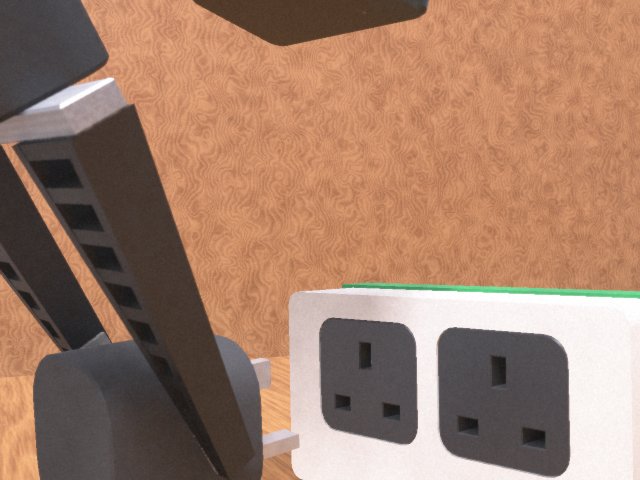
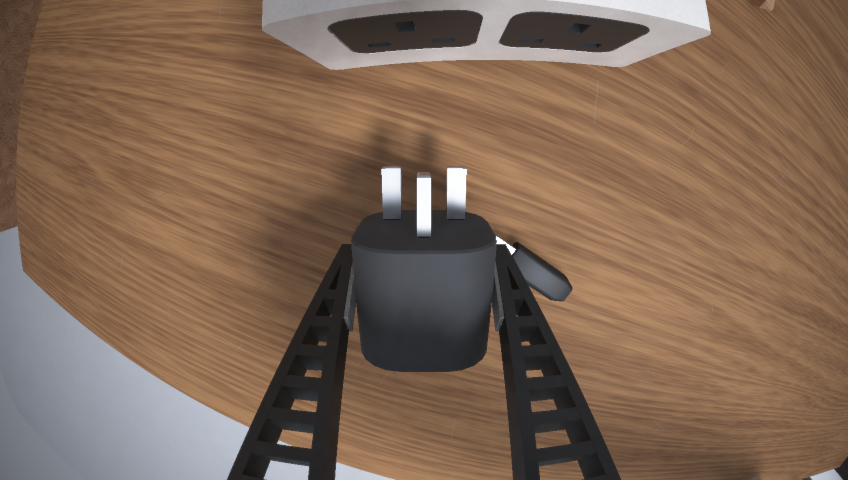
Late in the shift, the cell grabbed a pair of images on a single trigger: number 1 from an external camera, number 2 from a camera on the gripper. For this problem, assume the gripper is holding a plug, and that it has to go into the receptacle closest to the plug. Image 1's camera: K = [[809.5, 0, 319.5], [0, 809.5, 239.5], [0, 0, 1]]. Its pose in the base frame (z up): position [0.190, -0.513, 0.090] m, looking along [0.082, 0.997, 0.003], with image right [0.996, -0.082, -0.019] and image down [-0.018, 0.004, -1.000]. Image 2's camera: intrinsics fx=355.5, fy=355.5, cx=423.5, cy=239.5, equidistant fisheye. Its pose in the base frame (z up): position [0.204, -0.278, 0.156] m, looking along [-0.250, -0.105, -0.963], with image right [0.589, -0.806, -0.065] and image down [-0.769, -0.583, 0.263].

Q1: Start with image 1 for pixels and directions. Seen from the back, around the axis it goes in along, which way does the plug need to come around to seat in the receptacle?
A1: Counterclockwise
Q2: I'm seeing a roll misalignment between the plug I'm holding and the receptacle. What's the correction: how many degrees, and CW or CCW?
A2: 4° CCW
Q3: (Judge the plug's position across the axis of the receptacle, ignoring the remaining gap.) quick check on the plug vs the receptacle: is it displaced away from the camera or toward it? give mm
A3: toward the camera, 3 mm
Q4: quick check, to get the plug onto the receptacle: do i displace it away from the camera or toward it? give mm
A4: away from the camera, 3 mm
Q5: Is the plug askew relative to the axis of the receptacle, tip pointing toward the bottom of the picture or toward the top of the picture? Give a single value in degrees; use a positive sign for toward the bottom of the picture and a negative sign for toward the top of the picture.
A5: -3
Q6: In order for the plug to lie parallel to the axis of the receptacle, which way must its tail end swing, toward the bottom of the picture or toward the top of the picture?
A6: Up
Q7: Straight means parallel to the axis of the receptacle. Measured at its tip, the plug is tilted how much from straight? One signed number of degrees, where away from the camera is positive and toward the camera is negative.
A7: -4°
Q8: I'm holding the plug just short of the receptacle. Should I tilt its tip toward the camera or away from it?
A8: Away from the camera.
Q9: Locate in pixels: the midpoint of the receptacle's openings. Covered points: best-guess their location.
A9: (365, 378)
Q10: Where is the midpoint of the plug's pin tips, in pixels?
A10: (268, 397)
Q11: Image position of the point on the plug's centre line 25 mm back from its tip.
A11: (195, 416)
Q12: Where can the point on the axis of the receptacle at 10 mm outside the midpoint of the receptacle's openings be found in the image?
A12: (344, 382)
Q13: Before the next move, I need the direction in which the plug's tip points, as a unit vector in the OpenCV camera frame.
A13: [0.76, -0.08, 0.65]
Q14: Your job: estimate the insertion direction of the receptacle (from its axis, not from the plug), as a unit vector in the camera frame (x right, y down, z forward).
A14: [0.72, -0.01, 0.69]
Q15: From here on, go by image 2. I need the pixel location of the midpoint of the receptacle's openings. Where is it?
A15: (408, 34)
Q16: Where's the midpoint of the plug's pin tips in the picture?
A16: (423, 170)
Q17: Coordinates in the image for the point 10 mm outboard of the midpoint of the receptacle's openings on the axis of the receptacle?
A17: (409, 63)
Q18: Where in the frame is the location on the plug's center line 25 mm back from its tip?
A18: (423, 245)
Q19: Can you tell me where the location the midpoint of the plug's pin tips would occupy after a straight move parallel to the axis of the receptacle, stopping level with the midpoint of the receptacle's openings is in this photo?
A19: (417, 33)
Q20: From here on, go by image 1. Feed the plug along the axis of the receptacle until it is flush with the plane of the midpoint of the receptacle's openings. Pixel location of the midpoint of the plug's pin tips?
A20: (371, 377)
